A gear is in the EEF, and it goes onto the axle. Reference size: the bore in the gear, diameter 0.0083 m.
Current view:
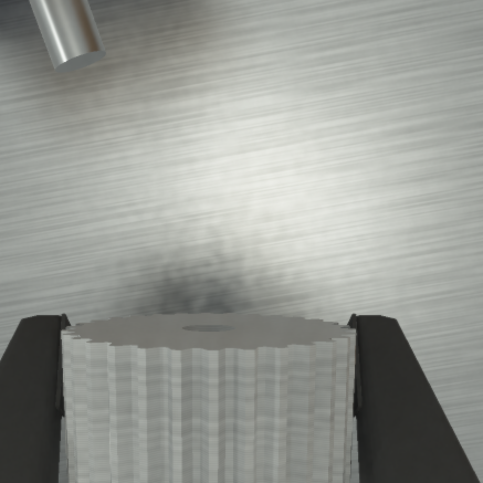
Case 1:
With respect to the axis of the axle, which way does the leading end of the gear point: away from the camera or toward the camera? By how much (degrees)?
away, 1 deg
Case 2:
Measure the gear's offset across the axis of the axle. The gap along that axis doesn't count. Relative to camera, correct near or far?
Far
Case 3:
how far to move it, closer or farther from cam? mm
farther, 3 mm
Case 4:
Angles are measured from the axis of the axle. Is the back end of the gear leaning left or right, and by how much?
Left, 19°
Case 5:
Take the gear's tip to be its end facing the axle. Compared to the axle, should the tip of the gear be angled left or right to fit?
Left.
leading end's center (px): (208, 328)
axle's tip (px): (80, 61)
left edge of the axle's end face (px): (55, 71)
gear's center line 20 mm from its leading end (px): (208, 453)
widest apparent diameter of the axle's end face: 54 px
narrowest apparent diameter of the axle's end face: 13 px
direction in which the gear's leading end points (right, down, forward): [0.00, -0.98, -0.19]
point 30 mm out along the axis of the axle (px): (152, 259)
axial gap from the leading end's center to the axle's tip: 42 mm
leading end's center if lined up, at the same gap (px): (180, 335)
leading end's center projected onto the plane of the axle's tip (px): (109, 46)
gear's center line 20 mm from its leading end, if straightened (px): (250, 445)
